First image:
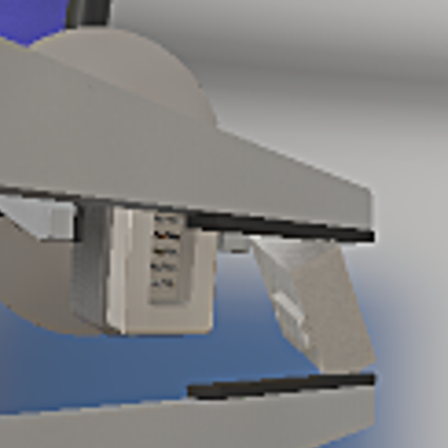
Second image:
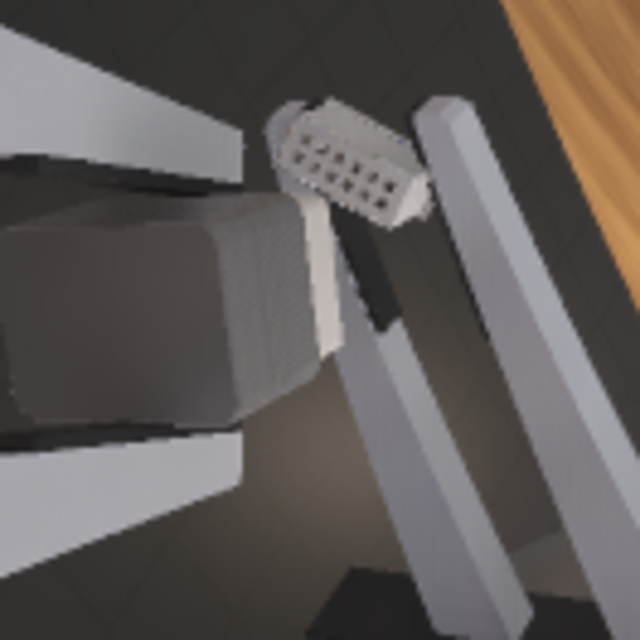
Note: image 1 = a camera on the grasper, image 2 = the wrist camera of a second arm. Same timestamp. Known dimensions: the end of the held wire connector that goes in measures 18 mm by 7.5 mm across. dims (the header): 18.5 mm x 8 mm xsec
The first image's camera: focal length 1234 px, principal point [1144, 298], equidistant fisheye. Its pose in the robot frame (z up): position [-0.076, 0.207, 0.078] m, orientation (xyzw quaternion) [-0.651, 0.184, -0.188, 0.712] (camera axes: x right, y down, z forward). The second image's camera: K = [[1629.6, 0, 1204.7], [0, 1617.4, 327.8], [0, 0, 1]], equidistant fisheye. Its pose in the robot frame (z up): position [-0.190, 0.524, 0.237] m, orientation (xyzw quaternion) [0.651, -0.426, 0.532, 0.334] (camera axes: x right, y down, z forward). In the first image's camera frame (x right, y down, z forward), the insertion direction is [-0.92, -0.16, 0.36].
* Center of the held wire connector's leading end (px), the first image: [285, 274]
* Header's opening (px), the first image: [173, 246]
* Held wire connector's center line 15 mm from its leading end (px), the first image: [330, 314]
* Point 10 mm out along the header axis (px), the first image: [198, 255]
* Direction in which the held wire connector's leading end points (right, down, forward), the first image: [-0.86, -0.37, 0.36]
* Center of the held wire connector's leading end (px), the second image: [343, 171]
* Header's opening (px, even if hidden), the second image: [234, 273]
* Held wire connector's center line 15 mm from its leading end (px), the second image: [375, 158]
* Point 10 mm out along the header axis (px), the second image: [279, 254]
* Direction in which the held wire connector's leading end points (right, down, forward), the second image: [0.22, 0.21, -0.95]
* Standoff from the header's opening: 27.2 mm
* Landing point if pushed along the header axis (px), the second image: [225, 210]
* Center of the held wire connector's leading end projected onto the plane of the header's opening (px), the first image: [210, 249]
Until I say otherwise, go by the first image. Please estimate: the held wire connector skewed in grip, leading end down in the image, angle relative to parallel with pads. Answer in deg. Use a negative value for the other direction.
-23
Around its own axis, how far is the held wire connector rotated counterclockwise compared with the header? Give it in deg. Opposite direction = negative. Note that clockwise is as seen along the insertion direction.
31
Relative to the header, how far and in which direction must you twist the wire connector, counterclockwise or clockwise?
Twist it 31° clockwise.
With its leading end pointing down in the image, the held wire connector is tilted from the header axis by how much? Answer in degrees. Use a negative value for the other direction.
-13
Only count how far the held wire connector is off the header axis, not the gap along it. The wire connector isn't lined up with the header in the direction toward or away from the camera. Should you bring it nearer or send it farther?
Nearer
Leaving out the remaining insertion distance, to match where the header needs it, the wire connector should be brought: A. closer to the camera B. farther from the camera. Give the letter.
A
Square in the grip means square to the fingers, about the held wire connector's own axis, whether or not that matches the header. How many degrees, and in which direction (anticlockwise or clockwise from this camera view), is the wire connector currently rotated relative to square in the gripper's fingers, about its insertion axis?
31°, anticlockwise
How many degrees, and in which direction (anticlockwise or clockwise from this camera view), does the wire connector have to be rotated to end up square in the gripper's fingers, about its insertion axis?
31°, clockwise
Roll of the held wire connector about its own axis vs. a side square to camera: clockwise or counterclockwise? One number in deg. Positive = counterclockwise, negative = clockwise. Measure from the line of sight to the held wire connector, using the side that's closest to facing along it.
-25
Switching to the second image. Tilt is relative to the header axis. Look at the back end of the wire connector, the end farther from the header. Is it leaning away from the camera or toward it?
Away
